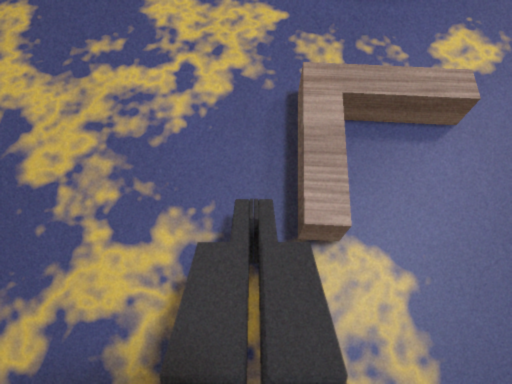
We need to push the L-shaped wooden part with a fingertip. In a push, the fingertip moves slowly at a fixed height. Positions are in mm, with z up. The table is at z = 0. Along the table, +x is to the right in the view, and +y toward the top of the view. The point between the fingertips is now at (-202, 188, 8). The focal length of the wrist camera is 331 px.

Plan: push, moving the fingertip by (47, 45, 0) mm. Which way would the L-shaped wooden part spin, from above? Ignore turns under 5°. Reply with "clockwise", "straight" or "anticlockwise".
anticlockwise

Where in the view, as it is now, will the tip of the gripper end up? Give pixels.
(342, 139)

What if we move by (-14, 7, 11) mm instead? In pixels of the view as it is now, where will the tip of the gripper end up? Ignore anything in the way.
(223, 197)
